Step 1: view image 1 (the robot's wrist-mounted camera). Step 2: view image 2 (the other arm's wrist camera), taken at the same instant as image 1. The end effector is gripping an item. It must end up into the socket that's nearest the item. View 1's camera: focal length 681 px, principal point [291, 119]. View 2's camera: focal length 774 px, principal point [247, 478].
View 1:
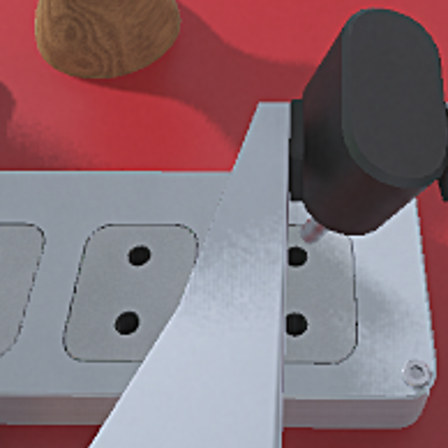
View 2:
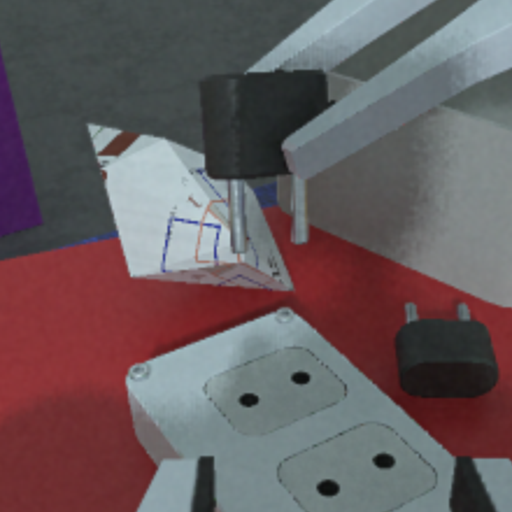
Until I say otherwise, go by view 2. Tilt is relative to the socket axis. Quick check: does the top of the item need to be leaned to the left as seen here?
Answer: No.
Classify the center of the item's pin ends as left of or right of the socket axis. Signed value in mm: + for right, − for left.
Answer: -1
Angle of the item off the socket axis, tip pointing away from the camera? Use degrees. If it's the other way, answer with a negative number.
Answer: -21
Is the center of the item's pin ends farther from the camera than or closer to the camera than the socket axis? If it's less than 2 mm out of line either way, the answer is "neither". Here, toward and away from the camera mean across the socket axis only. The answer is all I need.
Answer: farther
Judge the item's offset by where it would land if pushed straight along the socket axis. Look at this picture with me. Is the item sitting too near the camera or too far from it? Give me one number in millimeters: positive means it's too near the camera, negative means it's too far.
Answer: -4 mm
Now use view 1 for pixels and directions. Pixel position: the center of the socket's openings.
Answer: [295, 289]
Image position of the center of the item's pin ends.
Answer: [310, 191]
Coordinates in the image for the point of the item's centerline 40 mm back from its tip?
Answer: [393, 92]
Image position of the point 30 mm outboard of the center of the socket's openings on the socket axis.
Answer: [293, 229]
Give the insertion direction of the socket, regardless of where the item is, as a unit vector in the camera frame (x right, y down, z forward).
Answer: [0.02, 0.64, 0.76]
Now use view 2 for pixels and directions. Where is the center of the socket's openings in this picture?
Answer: [275, 388]
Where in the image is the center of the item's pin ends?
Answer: [270, 247]
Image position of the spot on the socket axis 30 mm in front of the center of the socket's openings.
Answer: [275, 307]
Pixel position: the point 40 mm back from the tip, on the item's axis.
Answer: [263, 79]
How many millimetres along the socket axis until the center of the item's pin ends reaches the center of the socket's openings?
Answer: 47 mm
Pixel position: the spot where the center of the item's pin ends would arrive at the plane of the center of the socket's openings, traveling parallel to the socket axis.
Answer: [271, 381]
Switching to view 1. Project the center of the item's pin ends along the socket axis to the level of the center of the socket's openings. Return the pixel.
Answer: [309, 292]
